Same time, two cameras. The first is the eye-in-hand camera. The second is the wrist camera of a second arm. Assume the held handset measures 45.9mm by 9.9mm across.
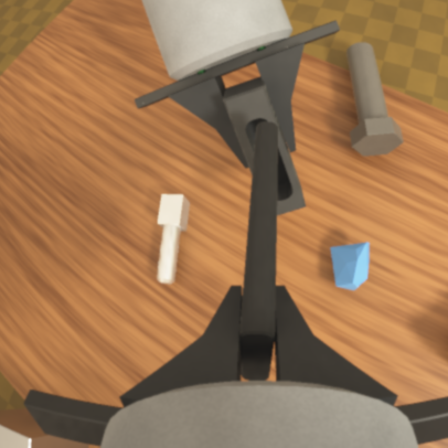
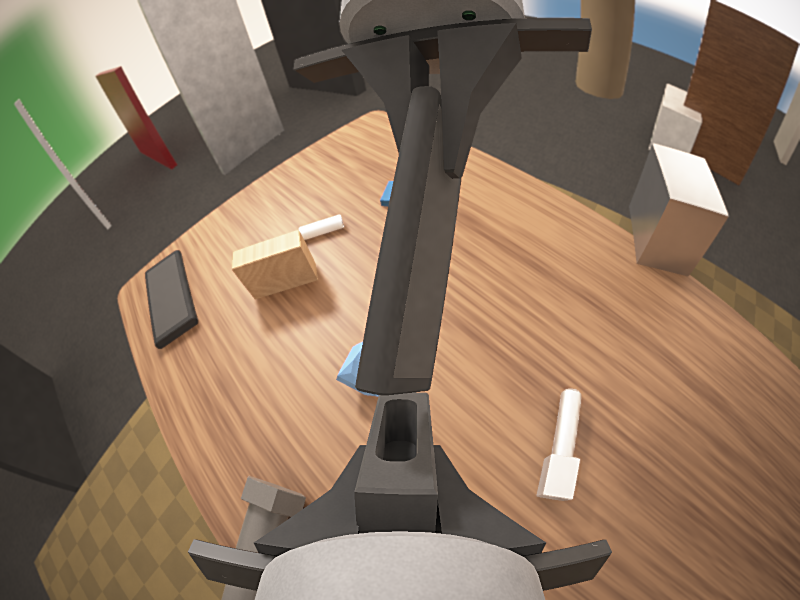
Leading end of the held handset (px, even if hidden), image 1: (265, 159)
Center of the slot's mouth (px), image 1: (270, 161)
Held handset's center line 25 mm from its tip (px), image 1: (263, 197)
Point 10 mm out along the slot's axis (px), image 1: (270, 169)
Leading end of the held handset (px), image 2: (397, 390)
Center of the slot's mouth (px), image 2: (398, 425)
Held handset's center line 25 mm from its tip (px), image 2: (410, 313)
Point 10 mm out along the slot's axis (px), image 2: (398, 399)
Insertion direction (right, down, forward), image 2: [-0.01, 0.99, 0.12]
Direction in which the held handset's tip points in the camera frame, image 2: [-0.17, 0.97, -0.15]
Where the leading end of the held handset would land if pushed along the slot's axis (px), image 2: (397, 436)
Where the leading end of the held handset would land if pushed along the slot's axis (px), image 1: (264, 146)

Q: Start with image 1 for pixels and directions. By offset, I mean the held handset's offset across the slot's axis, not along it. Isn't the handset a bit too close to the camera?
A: Yes

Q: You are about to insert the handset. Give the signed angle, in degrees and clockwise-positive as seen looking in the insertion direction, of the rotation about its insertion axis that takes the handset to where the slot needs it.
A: -20.7°

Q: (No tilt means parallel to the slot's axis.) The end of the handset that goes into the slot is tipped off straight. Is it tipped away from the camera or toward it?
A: toward

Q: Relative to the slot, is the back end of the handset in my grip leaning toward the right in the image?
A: No

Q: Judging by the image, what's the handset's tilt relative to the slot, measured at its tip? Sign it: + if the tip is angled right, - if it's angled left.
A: 4.4°

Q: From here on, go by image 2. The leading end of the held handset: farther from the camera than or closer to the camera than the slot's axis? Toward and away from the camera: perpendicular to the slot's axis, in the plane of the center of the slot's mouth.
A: Closer

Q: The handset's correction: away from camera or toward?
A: Away from the camera.
